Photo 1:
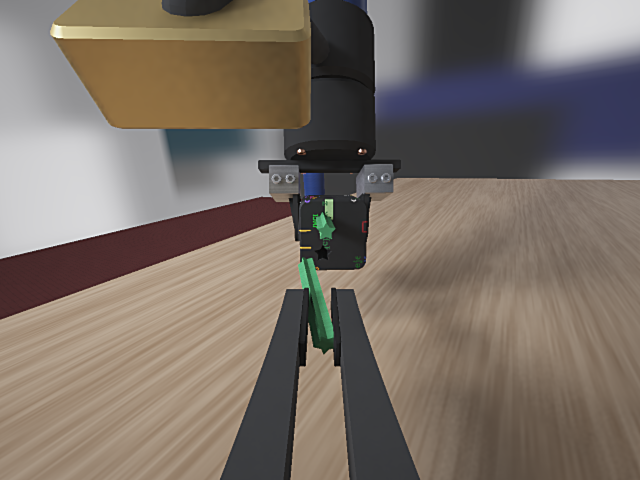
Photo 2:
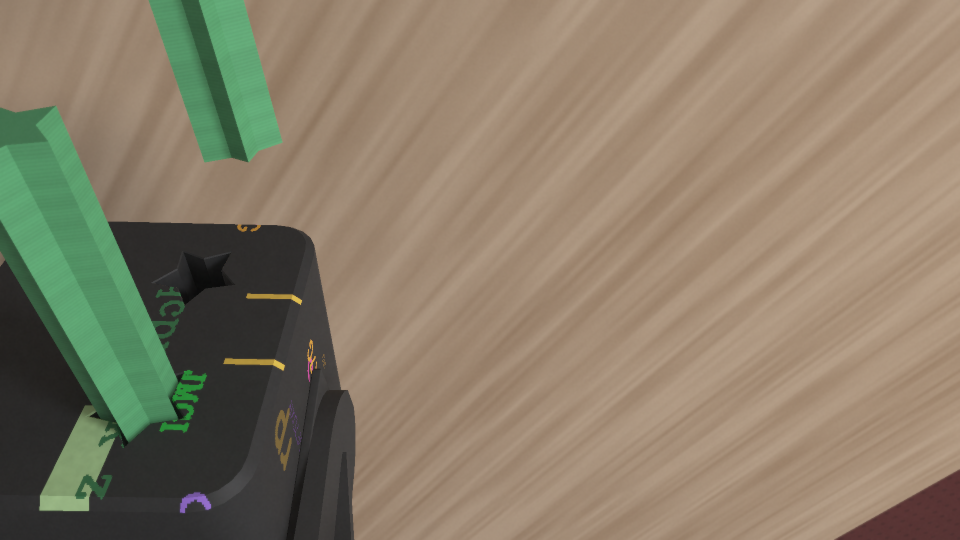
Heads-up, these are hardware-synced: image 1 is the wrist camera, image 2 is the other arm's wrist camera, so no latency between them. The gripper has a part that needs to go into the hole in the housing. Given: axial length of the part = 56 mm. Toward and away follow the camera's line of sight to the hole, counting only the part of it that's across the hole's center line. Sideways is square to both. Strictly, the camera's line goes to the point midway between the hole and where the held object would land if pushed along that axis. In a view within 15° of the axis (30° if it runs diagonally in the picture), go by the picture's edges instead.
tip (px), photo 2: (242, 148)
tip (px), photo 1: (306, 263)
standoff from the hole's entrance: 18 mm
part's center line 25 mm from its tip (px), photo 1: (312, 290)
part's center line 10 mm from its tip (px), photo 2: (212, 50)
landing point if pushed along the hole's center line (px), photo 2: (274, 277)
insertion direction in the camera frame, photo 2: [-0.03, 0.73, 0.69]
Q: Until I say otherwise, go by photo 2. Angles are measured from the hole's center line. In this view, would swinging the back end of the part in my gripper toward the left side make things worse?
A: Yes
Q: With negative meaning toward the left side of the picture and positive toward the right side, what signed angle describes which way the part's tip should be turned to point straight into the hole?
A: -2°
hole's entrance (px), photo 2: (197, 274)
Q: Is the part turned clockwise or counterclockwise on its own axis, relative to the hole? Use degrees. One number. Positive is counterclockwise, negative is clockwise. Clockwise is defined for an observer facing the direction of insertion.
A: +25
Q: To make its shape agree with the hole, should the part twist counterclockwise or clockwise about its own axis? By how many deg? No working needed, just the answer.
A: clockwise, 25°
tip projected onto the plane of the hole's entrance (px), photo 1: (306, 253)
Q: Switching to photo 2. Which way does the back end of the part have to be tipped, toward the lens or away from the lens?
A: Toward the lens
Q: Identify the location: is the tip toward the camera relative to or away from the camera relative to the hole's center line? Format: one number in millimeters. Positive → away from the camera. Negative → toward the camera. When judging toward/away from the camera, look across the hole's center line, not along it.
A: -4
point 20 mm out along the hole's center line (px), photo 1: (324, 264)
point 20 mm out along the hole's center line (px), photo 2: (146, 131)
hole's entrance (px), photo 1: (323, 253)
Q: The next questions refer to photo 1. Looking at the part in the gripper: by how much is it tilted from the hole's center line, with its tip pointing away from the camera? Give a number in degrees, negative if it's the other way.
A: -10
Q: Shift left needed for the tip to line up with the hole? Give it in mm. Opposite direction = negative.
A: -9
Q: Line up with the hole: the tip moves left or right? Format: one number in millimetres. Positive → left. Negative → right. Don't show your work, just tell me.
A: -9
